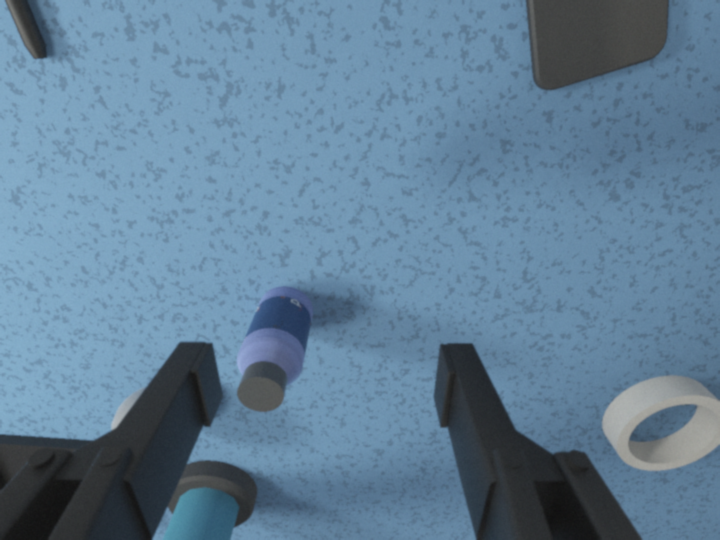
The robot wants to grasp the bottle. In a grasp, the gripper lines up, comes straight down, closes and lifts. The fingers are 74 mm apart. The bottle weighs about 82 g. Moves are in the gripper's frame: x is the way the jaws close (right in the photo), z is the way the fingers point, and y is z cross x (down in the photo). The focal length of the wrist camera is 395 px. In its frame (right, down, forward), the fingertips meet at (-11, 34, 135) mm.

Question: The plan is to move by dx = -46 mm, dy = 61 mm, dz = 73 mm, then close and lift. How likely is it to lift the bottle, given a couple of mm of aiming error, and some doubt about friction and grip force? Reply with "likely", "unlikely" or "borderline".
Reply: unlikely

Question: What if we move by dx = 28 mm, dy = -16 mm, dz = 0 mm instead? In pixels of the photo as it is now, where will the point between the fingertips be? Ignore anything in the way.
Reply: (413, 332)

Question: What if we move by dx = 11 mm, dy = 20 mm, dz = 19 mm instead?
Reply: (358, 377)
